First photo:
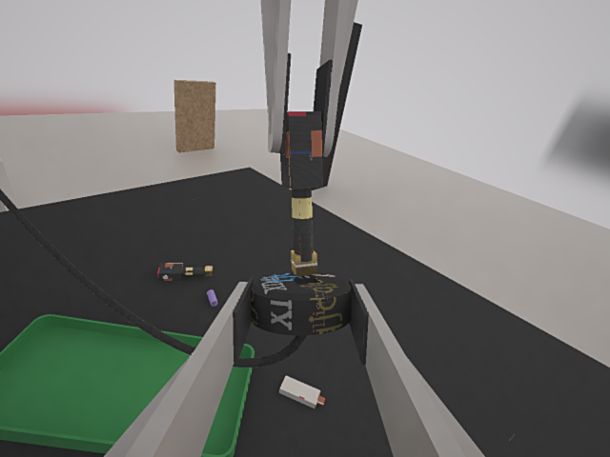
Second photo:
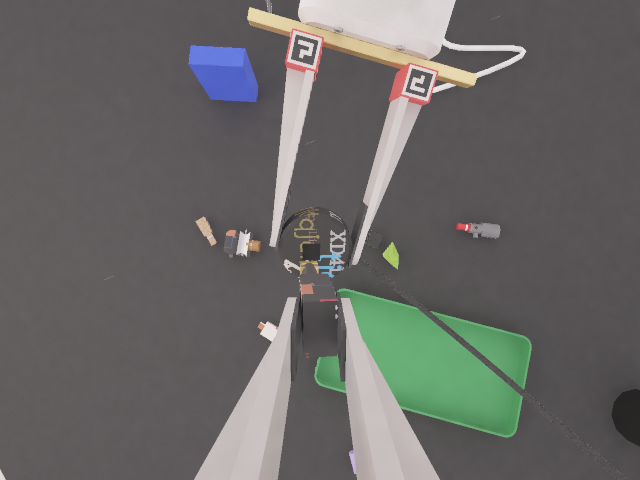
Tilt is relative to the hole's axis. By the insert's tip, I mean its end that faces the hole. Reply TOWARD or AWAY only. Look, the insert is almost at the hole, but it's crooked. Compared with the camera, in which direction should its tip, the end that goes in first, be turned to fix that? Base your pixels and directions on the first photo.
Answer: TOWARD
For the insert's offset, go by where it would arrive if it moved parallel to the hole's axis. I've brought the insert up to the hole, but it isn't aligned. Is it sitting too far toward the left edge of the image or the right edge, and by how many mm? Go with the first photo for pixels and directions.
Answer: The left edge, 1 mm
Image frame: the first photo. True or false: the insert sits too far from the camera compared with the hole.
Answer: True
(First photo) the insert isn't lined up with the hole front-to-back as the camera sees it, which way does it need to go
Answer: forward, toward the camera
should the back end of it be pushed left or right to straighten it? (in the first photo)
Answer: right
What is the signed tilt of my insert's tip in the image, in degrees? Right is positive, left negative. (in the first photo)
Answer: 1.8°
